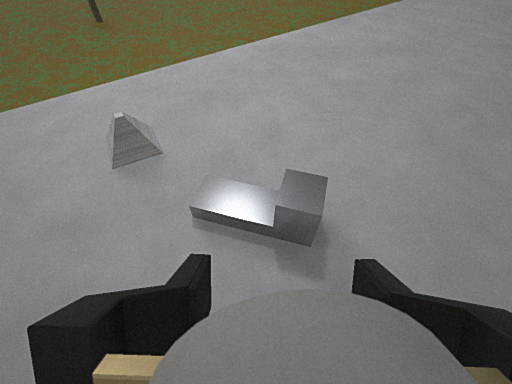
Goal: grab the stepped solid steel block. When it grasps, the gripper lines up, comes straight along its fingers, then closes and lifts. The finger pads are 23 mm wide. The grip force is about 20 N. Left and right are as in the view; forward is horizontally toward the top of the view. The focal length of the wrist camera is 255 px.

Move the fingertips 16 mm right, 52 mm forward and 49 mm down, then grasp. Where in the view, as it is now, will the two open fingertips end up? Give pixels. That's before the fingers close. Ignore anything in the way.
[252, 231] and [336, 234]

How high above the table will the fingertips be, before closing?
15 mm

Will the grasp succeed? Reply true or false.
true

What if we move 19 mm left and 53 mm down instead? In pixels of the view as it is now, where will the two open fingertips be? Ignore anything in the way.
[189, 315] and [289, 318]

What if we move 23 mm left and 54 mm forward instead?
[180, 182] and [285, 184]

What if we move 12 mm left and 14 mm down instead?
[189, 292] and [316, 296]

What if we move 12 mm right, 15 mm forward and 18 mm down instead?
[242, 264] and [356, 268]
